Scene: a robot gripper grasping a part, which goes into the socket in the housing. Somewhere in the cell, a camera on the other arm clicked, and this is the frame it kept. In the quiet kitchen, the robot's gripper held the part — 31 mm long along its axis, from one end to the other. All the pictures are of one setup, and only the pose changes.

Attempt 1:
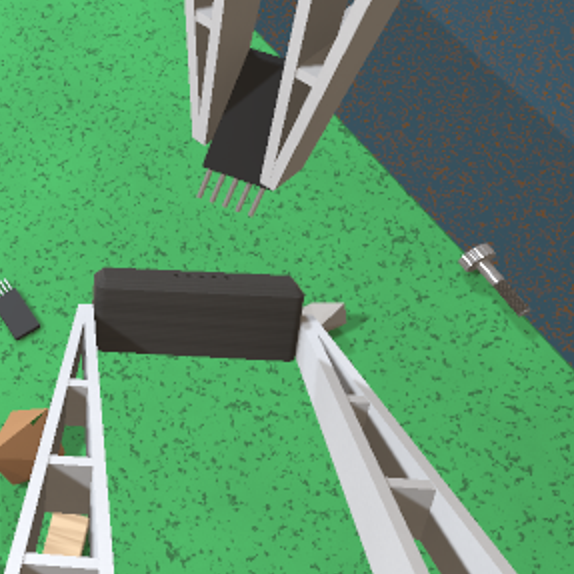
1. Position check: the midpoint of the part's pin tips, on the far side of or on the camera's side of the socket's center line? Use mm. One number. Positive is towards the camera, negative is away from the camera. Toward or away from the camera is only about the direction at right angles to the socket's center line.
4

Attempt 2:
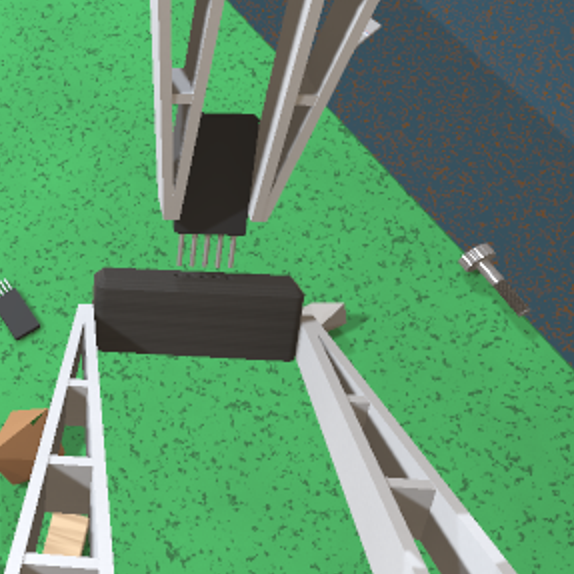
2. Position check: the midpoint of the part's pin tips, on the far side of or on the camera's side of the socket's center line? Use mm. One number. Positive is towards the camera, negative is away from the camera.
0

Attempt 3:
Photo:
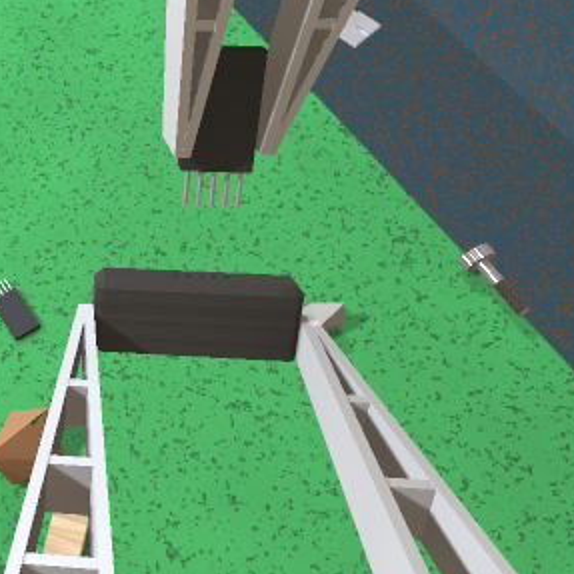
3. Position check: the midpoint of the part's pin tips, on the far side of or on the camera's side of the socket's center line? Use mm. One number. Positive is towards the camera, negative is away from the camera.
0

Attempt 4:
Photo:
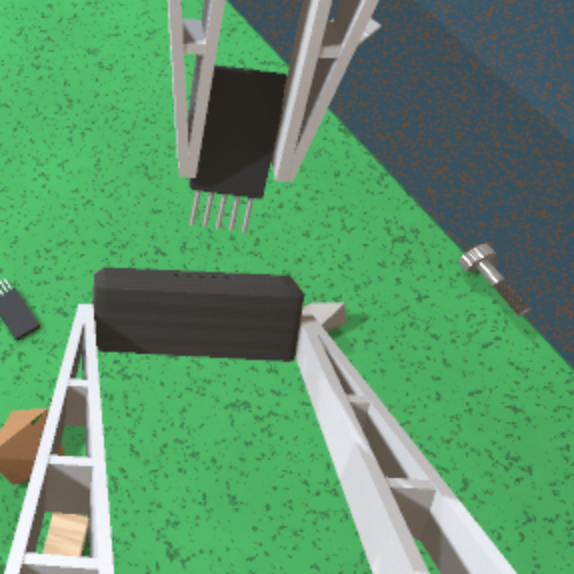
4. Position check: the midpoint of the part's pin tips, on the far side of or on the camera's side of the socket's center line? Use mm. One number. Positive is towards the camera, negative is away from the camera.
1

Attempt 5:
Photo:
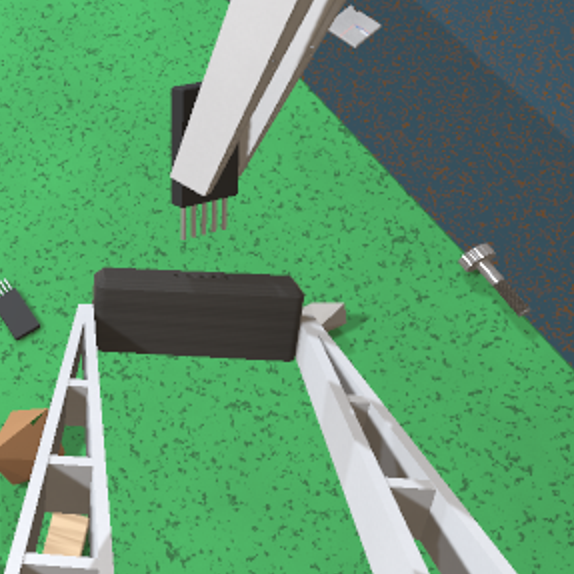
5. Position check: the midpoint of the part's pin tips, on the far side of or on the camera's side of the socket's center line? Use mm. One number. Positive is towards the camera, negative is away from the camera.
-4

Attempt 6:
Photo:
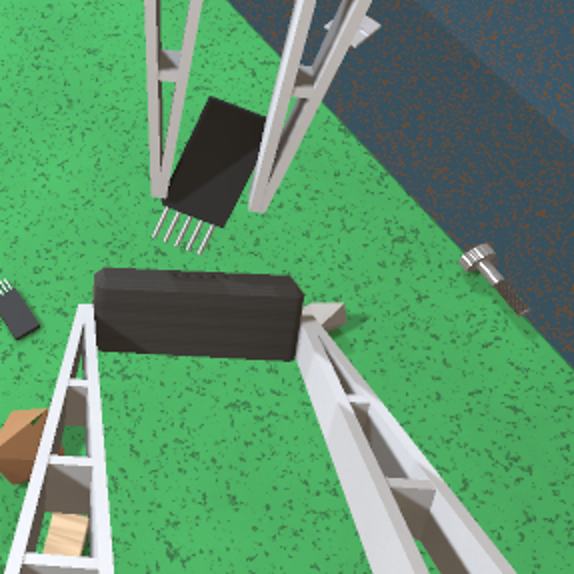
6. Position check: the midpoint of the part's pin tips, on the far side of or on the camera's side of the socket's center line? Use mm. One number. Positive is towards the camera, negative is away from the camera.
-7

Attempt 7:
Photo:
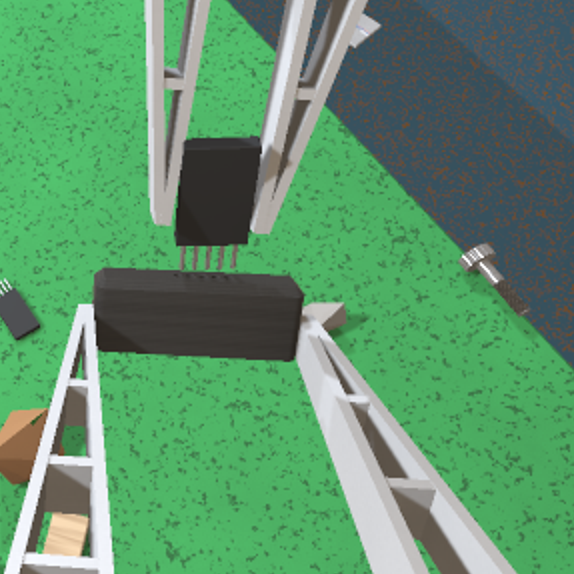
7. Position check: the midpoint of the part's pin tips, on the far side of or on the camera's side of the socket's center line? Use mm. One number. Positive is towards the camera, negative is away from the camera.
-1

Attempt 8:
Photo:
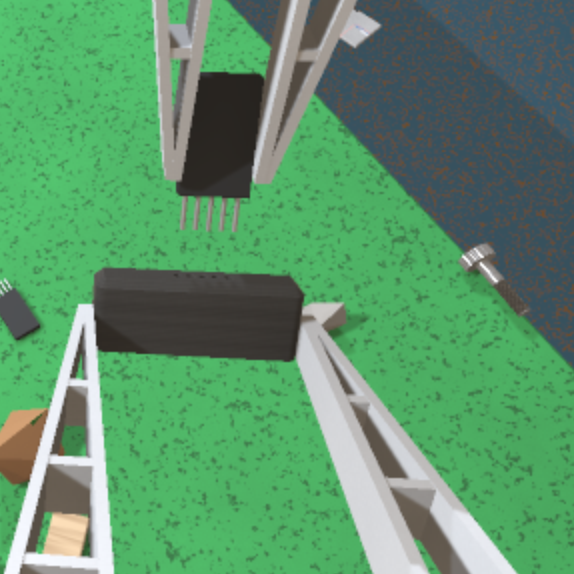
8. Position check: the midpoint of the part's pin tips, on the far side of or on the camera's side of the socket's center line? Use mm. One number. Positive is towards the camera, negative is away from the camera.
0
